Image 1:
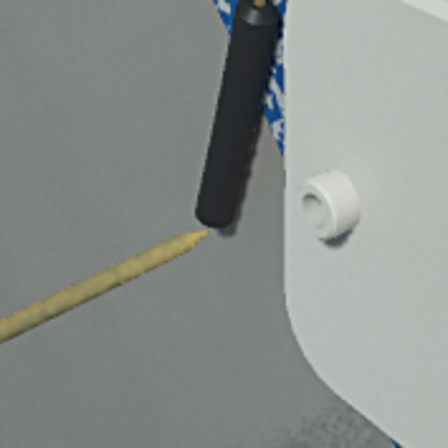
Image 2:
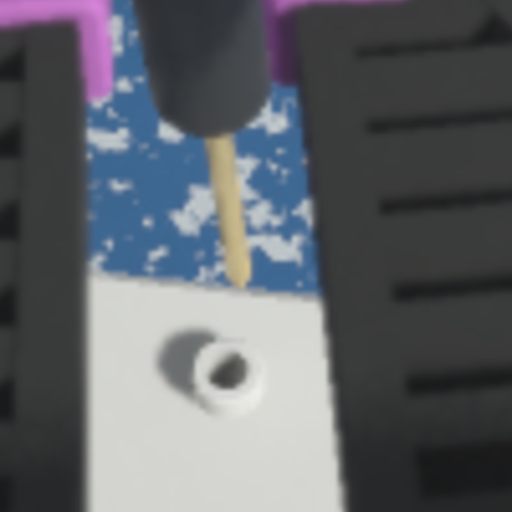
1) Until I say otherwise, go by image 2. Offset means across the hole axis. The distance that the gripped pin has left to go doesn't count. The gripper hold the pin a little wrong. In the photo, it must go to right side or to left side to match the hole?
Left side

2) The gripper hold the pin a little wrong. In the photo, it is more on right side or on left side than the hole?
Right side

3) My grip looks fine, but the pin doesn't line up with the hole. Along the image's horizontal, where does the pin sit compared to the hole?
To the right of it.

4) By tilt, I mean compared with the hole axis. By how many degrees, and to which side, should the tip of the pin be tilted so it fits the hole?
3° to the left

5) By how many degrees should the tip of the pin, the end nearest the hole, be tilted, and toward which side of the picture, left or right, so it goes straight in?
3° to the left

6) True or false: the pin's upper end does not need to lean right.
false

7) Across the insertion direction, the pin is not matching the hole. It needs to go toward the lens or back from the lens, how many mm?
Toward the lens, 3 mm.
